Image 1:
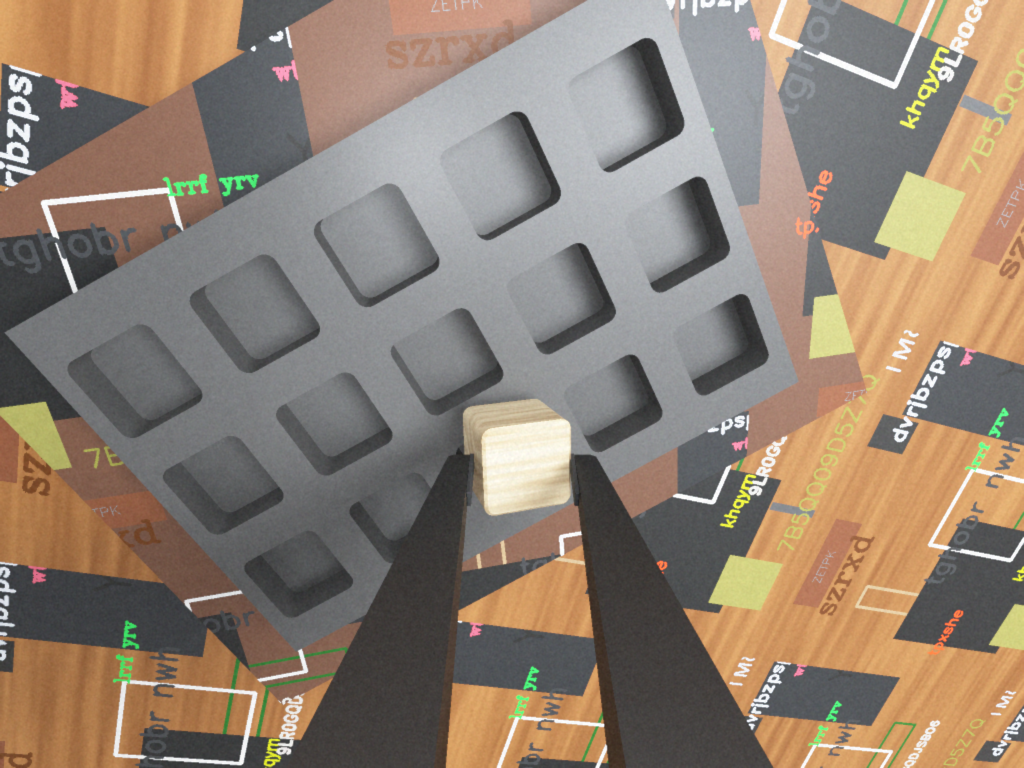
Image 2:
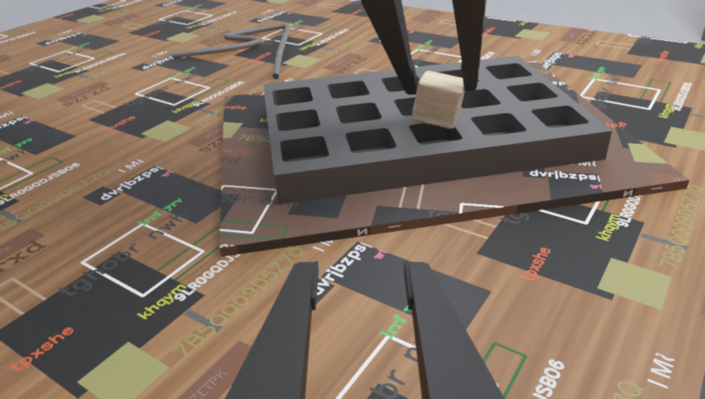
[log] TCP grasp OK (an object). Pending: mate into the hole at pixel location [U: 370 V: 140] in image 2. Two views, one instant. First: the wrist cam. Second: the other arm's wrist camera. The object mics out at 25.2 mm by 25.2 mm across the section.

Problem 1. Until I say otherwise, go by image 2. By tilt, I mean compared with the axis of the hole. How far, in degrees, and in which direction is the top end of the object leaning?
10° to the right
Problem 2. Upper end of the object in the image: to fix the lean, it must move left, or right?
left
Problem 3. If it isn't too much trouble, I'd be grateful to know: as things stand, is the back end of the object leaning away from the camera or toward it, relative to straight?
Away
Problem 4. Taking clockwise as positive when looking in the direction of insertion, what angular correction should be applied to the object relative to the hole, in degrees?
-27°
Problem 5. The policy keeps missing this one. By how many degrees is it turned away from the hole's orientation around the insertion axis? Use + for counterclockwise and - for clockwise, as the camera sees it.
-27°
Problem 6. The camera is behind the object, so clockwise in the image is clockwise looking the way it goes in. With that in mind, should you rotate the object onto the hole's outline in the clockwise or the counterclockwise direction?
Rotate it in the counterclockwise direction.
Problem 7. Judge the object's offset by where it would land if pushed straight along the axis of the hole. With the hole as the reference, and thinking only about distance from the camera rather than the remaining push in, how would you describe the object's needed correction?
Closer to the camera
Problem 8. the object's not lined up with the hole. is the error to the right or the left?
to the right
